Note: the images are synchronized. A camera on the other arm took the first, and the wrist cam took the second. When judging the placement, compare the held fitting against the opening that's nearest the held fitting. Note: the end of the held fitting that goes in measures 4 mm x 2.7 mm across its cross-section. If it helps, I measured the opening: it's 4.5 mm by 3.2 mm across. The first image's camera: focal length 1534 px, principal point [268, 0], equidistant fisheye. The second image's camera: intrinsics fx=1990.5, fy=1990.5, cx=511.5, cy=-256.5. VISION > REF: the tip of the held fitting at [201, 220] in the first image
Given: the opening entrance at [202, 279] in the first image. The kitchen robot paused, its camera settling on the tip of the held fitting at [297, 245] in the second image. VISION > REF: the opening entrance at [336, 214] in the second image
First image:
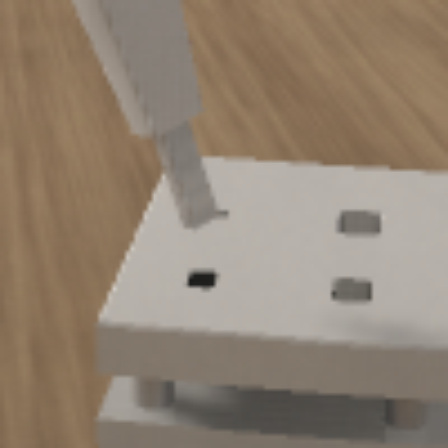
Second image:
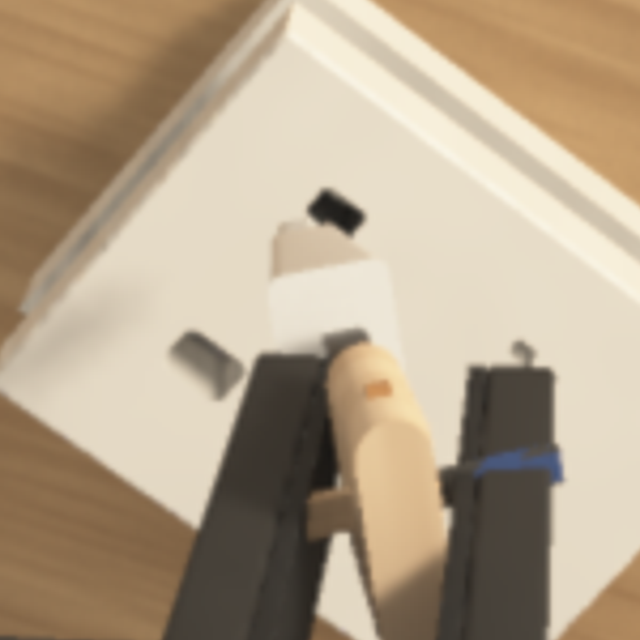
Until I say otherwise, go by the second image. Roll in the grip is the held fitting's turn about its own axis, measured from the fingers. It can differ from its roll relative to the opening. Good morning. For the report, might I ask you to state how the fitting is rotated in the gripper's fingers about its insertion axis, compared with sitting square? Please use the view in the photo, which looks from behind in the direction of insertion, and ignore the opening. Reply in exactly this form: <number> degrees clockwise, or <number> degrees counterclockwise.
11 degrees counterclockwise
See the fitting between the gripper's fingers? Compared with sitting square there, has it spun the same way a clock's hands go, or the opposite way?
It has spun the opposite way to a clock's hands, by 11°.
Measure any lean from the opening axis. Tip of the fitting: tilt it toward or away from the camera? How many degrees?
Toward, 17°
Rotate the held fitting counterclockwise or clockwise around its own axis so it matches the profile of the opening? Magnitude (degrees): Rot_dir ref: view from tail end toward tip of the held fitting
43 degrees counterclockwise
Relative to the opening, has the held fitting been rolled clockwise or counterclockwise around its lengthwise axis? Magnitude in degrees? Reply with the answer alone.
43 degrees clockwise
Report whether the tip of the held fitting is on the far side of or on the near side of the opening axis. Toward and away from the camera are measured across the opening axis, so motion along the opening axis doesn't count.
near side
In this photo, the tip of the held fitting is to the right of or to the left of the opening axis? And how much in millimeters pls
2.6 mm left
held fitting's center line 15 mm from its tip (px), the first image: [161, 101]
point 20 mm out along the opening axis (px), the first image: [205, 118]
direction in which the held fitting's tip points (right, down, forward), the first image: [0.28, 0.92, 0.27]
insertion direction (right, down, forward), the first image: [-0.04, 0.96, 0.27]
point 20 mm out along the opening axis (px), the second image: [317, 340]
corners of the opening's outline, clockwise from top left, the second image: [326, 183], [370, 216], [345, 244], [302, 212]
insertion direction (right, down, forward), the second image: [-0.02, -0.22, 0.97]
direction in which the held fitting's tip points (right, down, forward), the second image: [-0.18, 0.05, 0.98]
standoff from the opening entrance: 8.8 mm
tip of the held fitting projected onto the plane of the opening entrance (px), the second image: [306, 194]
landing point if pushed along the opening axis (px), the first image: [199, 290]
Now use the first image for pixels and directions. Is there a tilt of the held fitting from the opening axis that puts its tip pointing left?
no
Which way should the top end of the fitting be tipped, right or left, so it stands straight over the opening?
It should be tipped right.
